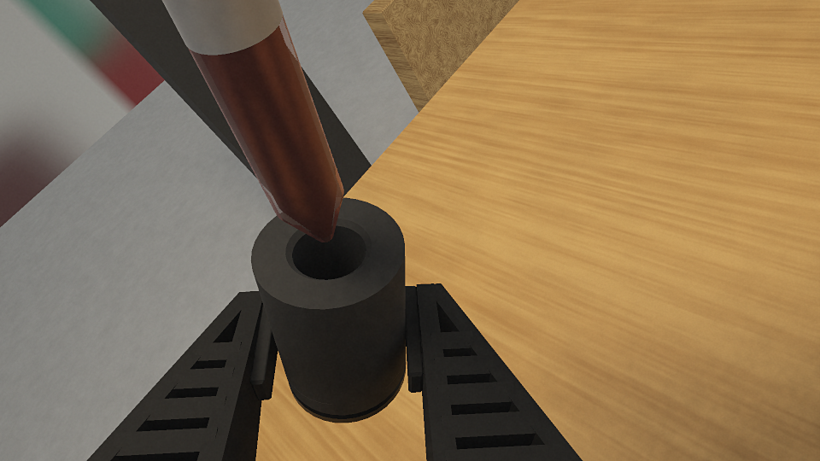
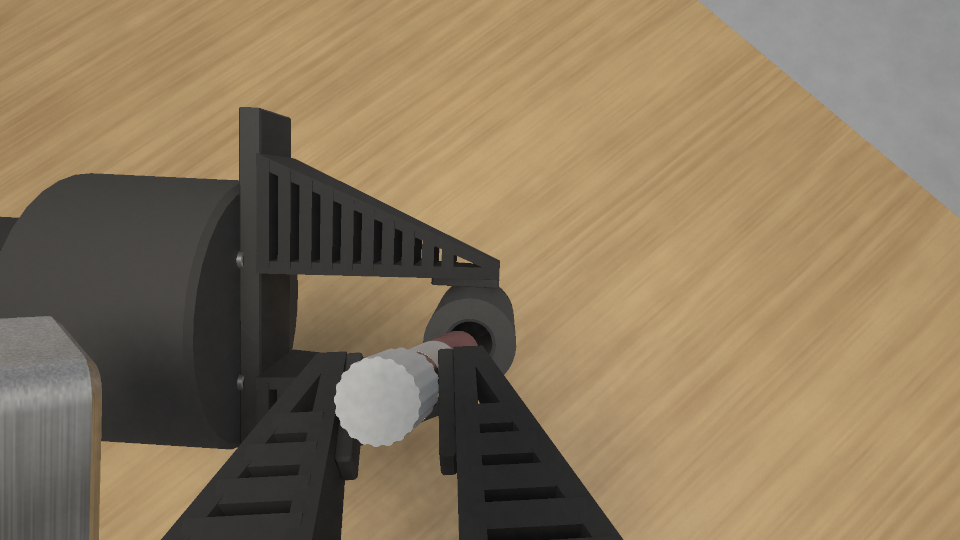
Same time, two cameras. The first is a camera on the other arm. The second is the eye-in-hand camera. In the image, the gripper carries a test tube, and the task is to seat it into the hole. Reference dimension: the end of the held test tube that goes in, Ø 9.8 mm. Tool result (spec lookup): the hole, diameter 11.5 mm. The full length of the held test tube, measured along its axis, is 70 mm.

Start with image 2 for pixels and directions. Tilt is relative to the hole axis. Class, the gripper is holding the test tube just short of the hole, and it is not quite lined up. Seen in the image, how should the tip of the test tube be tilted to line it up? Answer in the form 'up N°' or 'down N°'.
up 9°

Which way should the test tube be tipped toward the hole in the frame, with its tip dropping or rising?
rising

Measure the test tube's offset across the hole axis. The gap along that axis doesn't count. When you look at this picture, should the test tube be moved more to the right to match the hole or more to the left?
right
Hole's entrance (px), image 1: x=328, y=247
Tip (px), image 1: x=325, y=235
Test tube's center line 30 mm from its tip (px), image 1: x=249, y=62
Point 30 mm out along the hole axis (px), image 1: x=300, y=68
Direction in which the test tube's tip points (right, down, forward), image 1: [0.14, 0.61, 0.78]
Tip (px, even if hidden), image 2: x=464, y=347
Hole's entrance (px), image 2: x=469, y=344
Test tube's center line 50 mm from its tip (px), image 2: x=413, y=379
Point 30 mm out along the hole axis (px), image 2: x=461, y=381
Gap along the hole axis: 3.7 mm
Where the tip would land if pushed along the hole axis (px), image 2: x=465, y=344
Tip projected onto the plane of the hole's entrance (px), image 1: x=328, y=252
